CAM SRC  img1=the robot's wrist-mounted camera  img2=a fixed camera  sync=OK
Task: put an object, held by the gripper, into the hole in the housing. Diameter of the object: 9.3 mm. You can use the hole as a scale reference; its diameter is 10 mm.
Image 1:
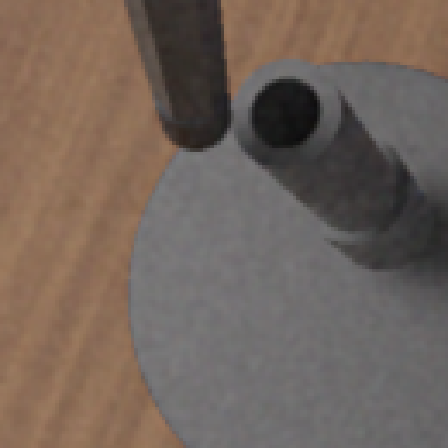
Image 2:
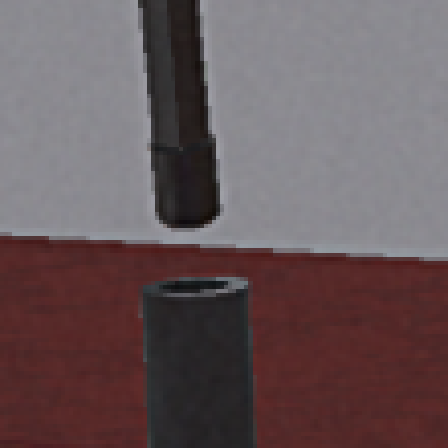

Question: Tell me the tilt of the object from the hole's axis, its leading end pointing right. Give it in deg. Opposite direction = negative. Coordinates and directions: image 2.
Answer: +2

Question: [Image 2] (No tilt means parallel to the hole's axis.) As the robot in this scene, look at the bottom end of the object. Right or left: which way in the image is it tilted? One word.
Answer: right

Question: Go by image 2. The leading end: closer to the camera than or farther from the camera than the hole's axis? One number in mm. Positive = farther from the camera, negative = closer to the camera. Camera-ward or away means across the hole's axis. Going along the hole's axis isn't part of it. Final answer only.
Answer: +10.2

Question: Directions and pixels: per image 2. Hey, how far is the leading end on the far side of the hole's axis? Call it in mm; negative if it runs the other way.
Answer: +10.2

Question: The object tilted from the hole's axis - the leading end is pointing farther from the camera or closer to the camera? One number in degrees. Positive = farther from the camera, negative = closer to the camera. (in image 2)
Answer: +15

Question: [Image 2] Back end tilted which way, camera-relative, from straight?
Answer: Toward the camera.
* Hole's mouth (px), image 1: (285,112)
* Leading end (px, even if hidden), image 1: (196,118)
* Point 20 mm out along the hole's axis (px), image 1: (243,65)
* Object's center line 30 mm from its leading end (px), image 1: (179,35)
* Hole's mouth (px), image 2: (194,286)
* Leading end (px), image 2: (189,219)
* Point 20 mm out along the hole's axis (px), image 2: (188,145)
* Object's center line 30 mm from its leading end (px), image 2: (171,24)
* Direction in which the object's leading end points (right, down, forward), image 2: [0.05, 0.94, 0.32]
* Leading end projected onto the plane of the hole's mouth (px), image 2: (191,273)
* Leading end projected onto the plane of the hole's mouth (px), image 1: (214,134)

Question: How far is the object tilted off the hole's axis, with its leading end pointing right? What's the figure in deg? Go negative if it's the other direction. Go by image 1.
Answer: -15

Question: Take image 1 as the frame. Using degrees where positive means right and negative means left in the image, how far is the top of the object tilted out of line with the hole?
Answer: 15°
